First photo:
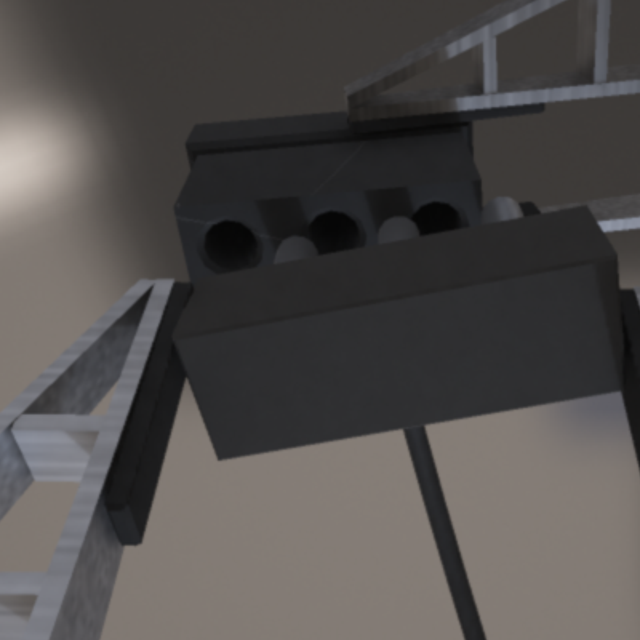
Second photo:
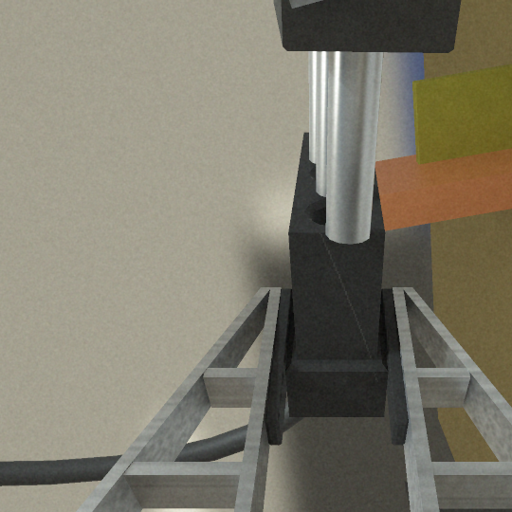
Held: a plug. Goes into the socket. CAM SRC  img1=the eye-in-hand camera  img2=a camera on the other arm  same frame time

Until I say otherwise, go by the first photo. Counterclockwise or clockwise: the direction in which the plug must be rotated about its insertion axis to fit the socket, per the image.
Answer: clockwise

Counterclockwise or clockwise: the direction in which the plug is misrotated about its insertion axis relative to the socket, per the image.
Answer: counterclockwise

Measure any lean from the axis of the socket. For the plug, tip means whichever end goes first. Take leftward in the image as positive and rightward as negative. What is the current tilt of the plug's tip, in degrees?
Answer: -2°

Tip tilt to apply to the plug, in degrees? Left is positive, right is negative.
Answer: +2°

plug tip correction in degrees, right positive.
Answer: -2

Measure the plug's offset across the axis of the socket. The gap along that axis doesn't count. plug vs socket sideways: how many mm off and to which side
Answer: 8 mm, right

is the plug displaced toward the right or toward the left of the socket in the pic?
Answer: toward the right

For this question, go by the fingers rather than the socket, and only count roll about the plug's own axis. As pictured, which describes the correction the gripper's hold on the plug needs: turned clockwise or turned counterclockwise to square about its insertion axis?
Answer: It needs to be turned clockwise.

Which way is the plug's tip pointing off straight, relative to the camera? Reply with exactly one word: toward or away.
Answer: away

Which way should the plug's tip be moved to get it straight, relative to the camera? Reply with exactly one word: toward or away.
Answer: toward

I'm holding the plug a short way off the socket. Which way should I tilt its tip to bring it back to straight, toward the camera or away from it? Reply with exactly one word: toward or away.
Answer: toward
